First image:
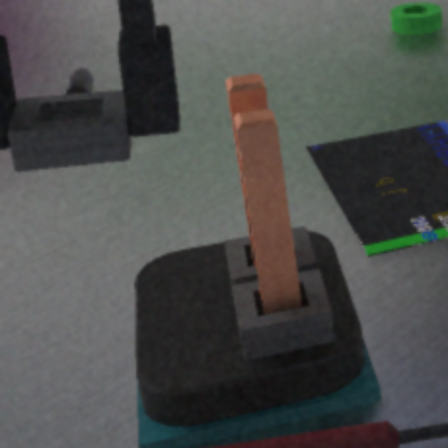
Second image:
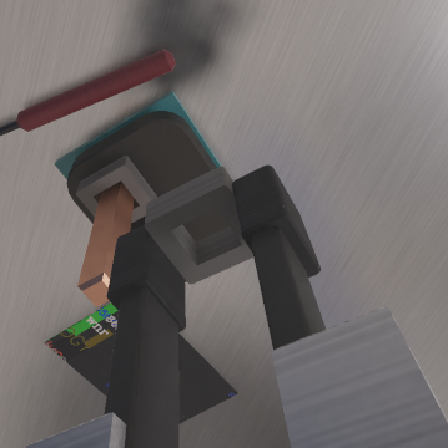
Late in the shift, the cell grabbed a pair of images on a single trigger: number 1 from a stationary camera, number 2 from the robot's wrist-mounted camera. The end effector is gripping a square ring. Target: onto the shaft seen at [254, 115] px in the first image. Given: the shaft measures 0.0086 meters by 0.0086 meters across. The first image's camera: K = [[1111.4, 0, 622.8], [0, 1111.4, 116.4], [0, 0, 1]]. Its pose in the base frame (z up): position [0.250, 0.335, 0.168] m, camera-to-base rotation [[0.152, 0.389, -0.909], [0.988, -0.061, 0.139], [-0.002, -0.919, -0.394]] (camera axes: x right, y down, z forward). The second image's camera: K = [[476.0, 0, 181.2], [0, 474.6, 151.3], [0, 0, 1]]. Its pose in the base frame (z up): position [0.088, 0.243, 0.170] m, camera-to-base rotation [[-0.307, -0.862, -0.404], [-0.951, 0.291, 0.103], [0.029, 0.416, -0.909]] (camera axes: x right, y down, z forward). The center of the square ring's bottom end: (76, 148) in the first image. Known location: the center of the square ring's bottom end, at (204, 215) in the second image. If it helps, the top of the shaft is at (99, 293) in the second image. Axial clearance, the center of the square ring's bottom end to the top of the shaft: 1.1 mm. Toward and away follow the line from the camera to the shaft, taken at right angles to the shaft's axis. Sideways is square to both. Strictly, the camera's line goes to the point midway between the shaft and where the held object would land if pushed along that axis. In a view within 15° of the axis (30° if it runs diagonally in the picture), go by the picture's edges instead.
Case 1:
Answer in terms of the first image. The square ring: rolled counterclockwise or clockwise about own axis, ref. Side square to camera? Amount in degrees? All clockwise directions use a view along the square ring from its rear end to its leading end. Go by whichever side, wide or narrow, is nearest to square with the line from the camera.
clockwise, 6°

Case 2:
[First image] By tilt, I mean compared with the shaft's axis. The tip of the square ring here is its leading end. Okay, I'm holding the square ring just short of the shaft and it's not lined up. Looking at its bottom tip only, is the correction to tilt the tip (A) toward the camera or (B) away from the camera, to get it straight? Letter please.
B

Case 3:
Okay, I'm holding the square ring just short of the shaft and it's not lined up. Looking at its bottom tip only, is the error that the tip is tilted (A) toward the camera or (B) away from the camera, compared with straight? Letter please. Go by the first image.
A

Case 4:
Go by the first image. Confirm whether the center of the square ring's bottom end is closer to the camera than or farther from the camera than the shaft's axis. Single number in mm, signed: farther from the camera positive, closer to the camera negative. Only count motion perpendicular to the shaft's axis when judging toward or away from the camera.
-5

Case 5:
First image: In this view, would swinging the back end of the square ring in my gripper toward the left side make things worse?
No
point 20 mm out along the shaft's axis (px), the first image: (242, 31)
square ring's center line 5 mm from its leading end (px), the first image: (73, 125)
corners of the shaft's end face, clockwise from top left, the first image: (239, 113), (267, 108), (270, 118), (241, 123)
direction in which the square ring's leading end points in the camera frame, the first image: [-0.03, 0.94, 0.34]
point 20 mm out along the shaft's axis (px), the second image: (88, 354)
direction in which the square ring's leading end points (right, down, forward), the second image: [-0.01, -0.47, 0.88]
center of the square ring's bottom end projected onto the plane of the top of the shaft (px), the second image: (204, 213)
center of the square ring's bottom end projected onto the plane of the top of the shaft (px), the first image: (77, 153)

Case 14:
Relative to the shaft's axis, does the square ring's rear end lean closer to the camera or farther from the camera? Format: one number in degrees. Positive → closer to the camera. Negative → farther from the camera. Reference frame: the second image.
-4
